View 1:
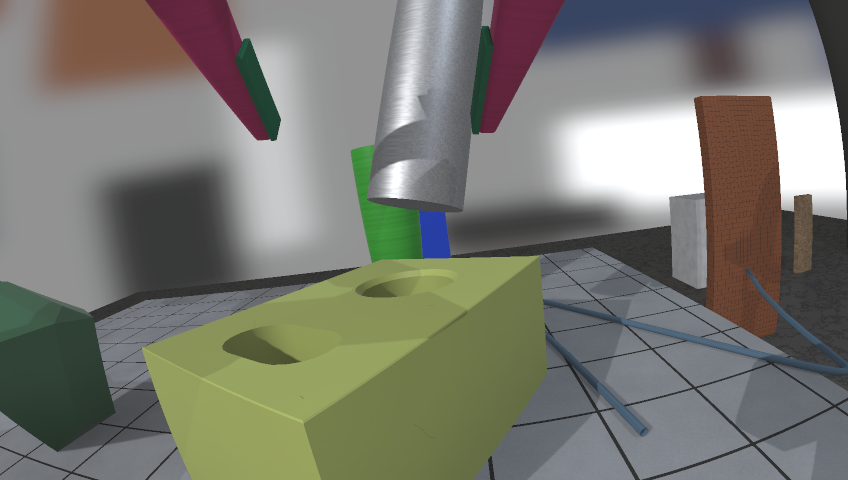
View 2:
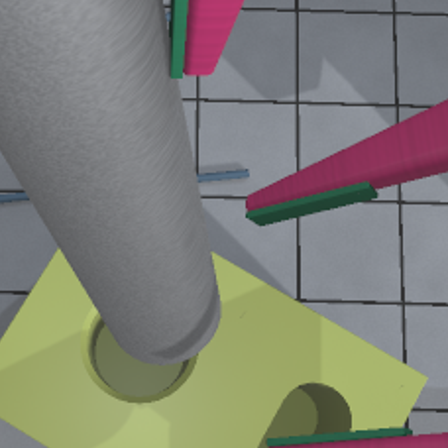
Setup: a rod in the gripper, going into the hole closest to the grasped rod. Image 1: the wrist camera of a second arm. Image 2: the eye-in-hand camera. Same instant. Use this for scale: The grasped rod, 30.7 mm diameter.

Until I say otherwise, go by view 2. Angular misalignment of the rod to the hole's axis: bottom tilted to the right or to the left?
right

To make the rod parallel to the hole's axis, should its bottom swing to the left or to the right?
left

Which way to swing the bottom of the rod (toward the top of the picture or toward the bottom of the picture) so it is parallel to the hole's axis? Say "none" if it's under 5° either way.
up

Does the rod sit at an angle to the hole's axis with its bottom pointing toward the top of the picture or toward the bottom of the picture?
down

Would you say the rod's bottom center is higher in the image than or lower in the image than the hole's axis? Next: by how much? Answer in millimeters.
higher, 6.8 mm

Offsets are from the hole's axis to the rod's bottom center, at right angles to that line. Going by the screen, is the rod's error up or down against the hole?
The error is up on the screen.

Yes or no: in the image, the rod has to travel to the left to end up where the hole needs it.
Yes

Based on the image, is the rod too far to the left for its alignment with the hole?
No

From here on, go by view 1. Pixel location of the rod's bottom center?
(415, 205)

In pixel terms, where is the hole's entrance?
(406, 281)

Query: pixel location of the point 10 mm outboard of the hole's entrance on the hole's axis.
(402, 253)

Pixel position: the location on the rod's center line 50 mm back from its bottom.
(432, 61)

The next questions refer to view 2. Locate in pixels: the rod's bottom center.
(164, 310)

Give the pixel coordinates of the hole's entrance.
(139, 342)

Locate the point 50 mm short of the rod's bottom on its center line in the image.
(130, 224)

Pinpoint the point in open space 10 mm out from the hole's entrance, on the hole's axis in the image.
(139, 340)

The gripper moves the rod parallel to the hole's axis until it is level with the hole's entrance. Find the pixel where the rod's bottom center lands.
(161, 320)

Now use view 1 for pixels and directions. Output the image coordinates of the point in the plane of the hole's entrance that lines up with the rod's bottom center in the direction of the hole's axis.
(426, 284)
